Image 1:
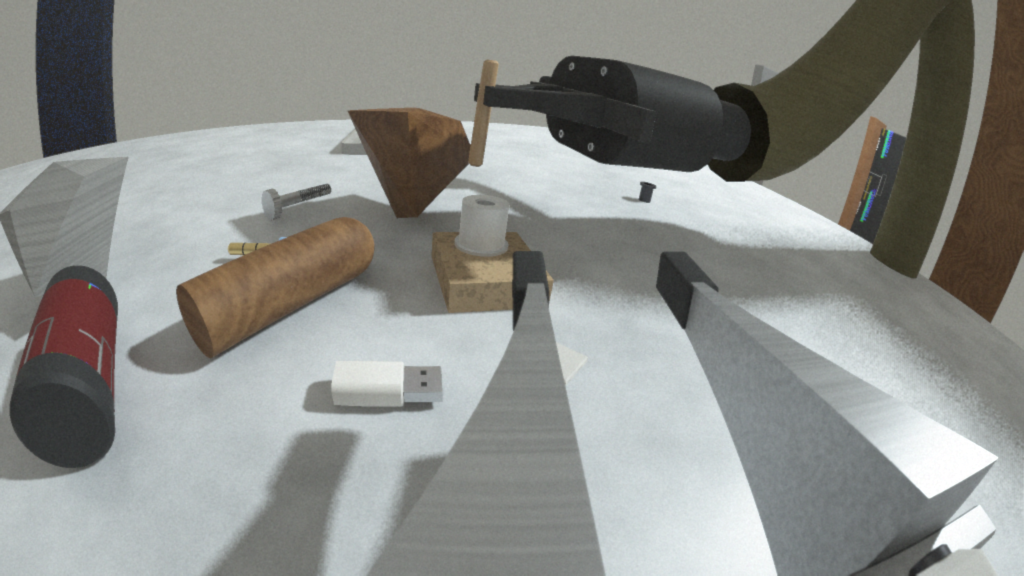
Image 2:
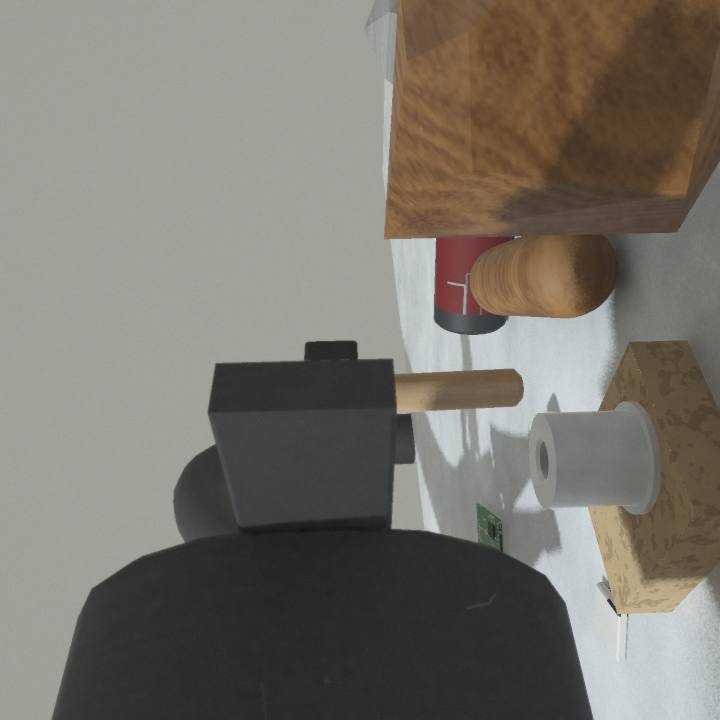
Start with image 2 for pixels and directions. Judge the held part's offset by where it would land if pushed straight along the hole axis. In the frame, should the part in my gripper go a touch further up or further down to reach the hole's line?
down
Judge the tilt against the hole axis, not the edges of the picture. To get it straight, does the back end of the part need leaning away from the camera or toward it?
Away from the camera
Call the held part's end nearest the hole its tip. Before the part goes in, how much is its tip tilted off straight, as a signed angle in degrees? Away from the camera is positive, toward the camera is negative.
+3°
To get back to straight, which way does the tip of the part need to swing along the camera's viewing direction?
Toward the camera
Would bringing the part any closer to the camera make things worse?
Yes
